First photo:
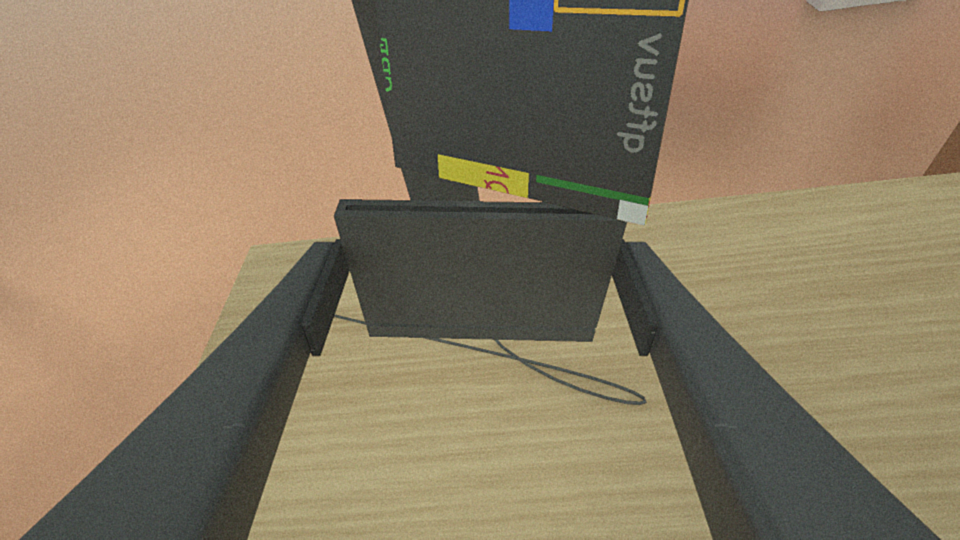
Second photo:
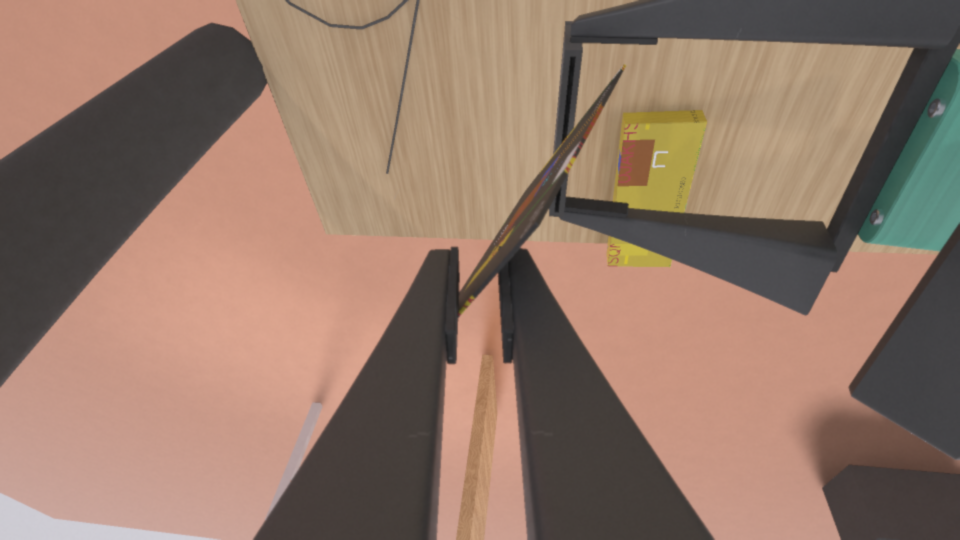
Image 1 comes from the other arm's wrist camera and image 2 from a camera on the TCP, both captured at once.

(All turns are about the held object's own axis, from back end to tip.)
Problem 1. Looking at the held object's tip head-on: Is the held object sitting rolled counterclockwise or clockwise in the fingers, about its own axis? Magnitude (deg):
Counterclockwise, 30°
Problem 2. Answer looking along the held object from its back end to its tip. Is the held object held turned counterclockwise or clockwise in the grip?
Clockwise
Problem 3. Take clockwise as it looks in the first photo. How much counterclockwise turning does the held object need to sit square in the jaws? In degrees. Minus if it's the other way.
30
